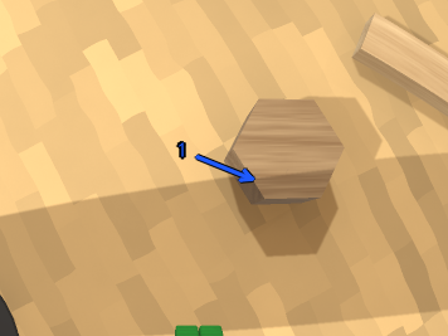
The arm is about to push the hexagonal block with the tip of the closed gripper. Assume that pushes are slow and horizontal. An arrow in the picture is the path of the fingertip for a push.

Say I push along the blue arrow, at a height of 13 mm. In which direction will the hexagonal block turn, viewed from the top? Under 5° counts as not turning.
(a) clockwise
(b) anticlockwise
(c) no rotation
b
